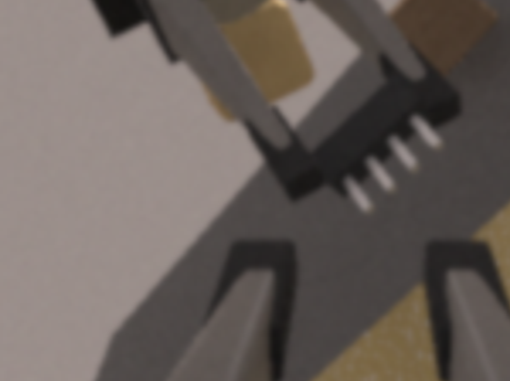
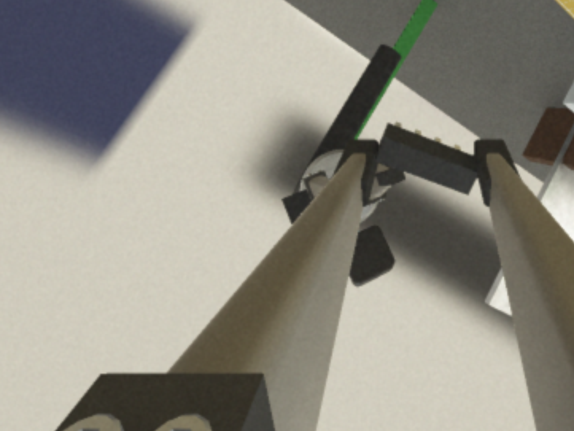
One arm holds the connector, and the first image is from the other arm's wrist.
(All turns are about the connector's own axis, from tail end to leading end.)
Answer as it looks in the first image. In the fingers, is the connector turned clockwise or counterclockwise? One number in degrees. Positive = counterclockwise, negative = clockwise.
23
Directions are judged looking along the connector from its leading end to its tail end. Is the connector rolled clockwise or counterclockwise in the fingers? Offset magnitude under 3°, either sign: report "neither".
counterclockwise
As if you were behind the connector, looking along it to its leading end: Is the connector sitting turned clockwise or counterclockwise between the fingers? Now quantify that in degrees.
clockwise, 23°
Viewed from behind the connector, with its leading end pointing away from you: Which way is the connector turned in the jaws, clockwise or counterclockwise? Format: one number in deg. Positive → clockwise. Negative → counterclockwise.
23
